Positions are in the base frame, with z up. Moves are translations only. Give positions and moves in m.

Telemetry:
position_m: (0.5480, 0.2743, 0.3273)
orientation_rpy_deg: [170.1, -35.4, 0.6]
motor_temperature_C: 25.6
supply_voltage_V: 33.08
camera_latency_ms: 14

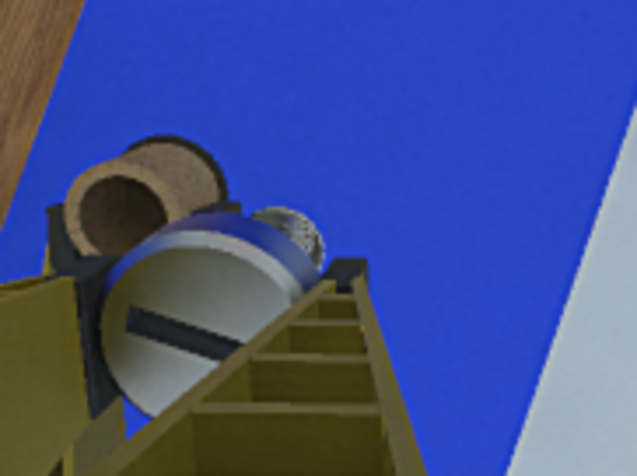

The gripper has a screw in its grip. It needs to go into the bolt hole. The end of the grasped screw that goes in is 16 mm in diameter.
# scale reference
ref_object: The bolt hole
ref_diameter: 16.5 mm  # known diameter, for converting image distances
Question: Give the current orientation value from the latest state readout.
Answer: [170.1, -35.4, 0.6]

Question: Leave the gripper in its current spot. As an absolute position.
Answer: (0.5480, 0.2743, 0.3273)
